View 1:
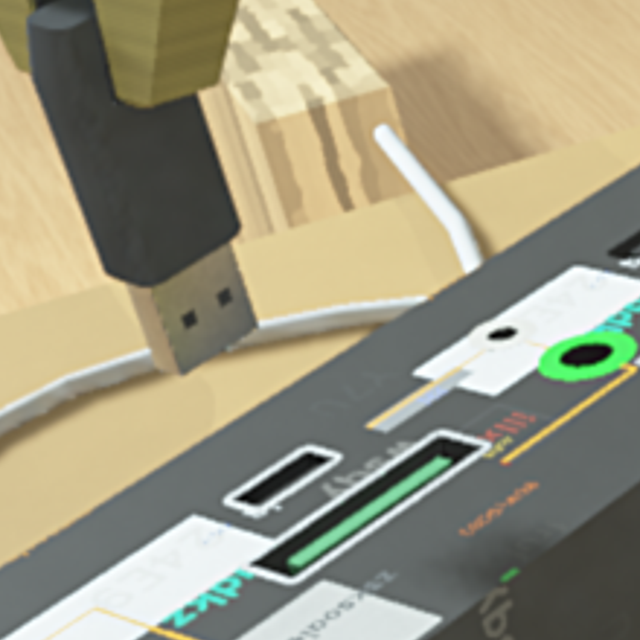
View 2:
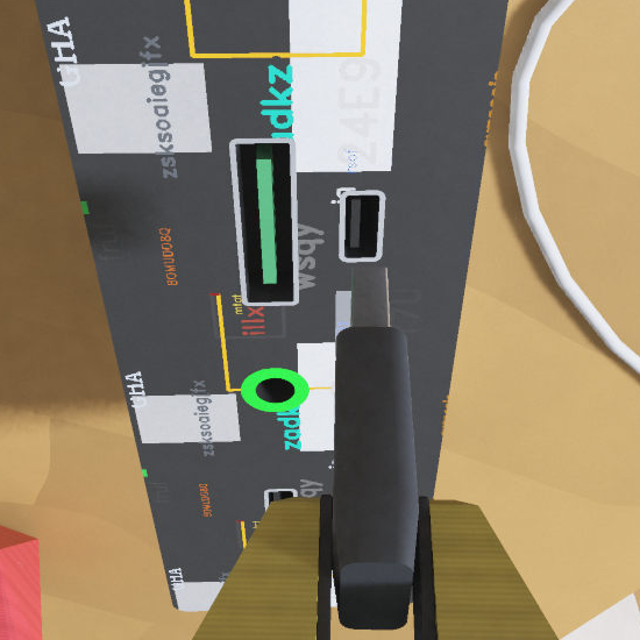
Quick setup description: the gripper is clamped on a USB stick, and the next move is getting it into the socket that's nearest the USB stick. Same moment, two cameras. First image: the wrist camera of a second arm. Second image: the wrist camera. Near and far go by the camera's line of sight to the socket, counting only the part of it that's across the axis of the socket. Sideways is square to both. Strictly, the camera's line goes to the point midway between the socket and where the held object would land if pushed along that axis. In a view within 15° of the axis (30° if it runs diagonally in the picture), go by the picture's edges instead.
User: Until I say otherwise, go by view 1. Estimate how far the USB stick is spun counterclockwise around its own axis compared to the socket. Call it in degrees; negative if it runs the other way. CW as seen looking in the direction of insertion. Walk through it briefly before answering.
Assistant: Across its tip, its midline runs from (169, 374) to (247, 323)
Matched to the socket, that would run from (169, 374) to (247, 323)
So it's rolled about 0°
Answer: 0
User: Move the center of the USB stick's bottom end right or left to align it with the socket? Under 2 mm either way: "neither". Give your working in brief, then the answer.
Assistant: Tip at (208, 348), socket at (283, 479)
Gap along the axis ≈ 19.4 mm
Pushed straight in, it lands at (261, 496)
Its miss has a component of 26.6 px left
Scale that way ≈ 8.76 px/mm
Offset = 26.6 / 8.76 = 3.0 mm
Answer: right
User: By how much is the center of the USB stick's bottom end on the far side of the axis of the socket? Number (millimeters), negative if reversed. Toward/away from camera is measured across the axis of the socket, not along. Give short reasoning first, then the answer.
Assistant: View 1: tip at (208, 348), socket at (283, 479)
View 2: tip at (368, 299), socket at (361, 227)
Let g be the gap along the axis, d the offset away from view 1's camera, and s the offset to the right in view 1
s ≈ -3.0 mm
In view 1 it looks 16.1 mm out along the axis: 0.89 g + 0.46 d = 16.1
In view 2 it looks 0.0 mm across the axis (right is positive): 0.76 d - 0.64 s = 0.0
Solving: g = 19.4 mm, d = -2.5 mm
Answer: -2.5
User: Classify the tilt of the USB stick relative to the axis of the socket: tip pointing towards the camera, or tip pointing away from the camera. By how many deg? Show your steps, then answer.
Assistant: Tip at (208, 348)
30 mm back along its center line: (121, 101)
If it were straight, that would be at (118, 95)
The difference has a component of 6.0 px towards the camera
At about 3.35 px/mm, that's 6.0 / 3.35 = 1.8 mm
Its rear end leans asin(1.8 / 30) = 3° that way, so its tip points away from the camera
Answer: 3 degrees away
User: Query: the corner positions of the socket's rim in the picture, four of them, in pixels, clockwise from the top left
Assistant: (229, 500), (307, 449), (336, 458), (259, 509)
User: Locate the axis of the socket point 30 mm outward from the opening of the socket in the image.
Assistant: (202, 247)
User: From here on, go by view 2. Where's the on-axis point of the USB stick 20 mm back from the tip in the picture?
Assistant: (370, 421)
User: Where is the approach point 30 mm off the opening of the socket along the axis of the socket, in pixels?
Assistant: (375, 382)
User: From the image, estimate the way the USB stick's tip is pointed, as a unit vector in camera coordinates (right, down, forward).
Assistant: [0.01, -0.62, 0.79]
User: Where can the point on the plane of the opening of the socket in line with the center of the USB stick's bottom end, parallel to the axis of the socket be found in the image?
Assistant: (359, 207)
